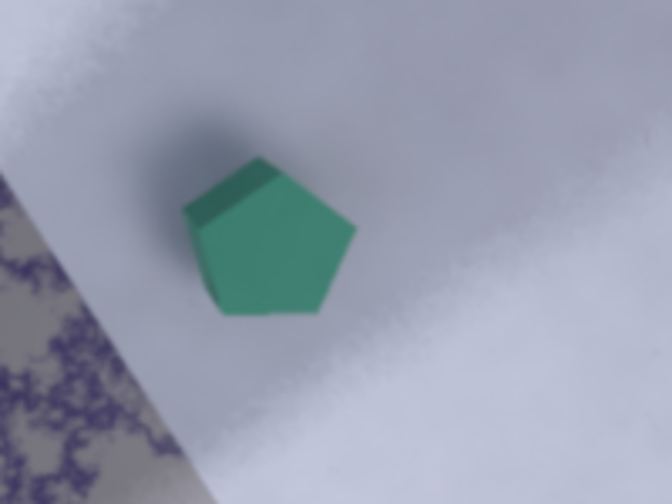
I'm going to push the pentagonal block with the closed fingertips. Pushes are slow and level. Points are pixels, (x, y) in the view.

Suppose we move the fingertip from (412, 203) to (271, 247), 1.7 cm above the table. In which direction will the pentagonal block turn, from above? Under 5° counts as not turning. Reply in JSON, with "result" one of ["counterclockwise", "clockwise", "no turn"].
{"result": "no turn"}

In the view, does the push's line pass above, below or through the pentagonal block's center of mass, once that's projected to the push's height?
Through it

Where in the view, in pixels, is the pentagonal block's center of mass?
(263, 241)
